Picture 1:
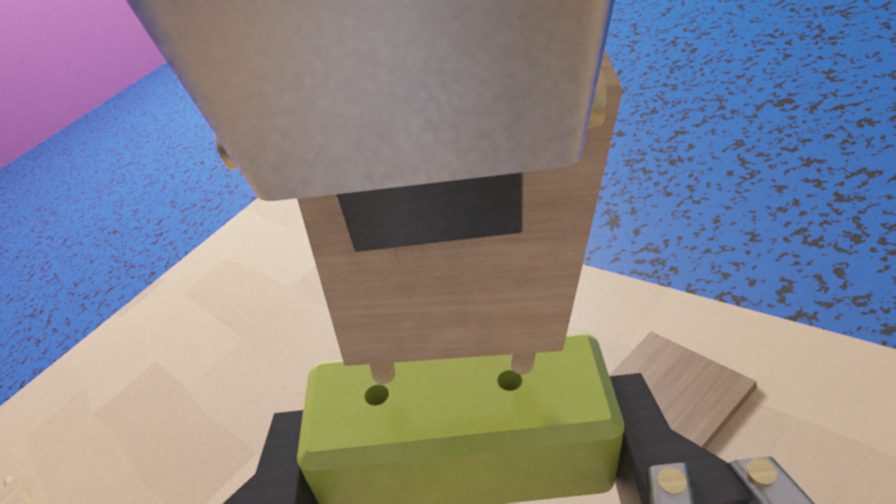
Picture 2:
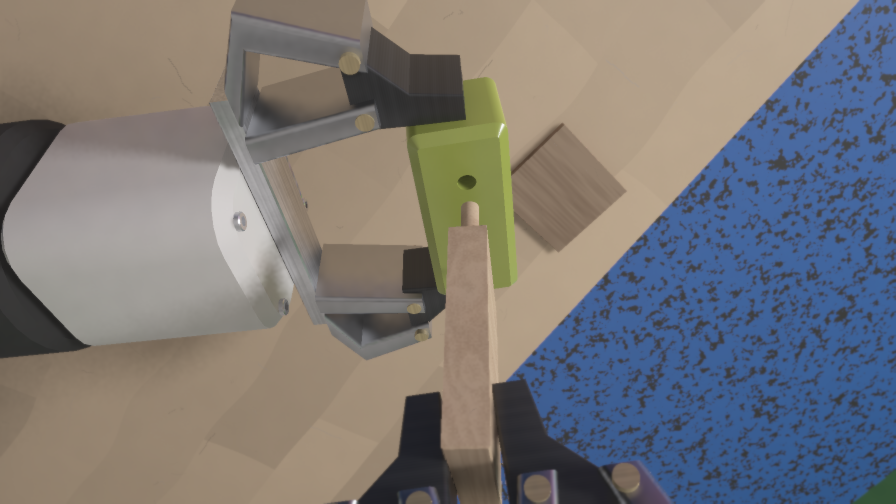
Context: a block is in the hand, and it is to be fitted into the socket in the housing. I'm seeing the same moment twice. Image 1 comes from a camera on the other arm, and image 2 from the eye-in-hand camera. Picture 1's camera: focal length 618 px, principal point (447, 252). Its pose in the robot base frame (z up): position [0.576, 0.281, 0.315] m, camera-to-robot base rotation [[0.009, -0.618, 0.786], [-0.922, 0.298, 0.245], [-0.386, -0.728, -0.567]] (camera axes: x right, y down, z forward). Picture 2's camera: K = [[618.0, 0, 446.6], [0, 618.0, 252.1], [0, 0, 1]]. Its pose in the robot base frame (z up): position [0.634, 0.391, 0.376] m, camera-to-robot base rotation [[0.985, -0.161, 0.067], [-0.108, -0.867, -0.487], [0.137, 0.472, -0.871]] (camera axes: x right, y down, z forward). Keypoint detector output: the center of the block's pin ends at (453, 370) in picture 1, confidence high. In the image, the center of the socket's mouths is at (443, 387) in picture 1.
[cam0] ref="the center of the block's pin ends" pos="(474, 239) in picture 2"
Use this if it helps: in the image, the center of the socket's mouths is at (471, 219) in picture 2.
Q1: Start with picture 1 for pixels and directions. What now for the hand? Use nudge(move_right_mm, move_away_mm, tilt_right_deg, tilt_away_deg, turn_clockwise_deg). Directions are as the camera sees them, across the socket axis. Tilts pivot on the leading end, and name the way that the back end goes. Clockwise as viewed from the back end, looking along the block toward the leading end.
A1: nudge(-2.4, 0.2, -4, 7, 0)
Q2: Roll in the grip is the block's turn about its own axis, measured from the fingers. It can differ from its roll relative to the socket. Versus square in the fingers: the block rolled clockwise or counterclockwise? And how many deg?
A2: 0°
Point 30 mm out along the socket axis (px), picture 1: (423, 276)
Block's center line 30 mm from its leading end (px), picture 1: (450, 268)
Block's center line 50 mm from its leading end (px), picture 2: (474, 419)
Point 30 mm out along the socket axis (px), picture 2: (486, 307)
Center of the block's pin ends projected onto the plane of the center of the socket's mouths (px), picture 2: (472, 226)
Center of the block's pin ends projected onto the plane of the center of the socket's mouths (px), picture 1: (455, 386)
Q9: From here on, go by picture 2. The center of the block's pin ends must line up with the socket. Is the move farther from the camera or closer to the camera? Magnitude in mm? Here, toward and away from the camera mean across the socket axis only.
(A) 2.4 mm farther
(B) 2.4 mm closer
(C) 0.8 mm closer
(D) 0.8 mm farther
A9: B
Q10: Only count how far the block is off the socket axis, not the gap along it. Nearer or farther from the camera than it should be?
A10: farther
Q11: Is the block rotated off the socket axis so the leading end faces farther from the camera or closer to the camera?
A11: Closer
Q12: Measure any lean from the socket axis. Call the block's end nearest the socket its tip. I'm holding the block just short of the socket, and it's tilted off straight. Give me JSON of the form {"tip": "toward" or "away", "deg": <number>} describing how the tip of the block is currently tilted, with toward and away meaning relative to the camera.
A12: {"tip": "toward", "deg": 4}
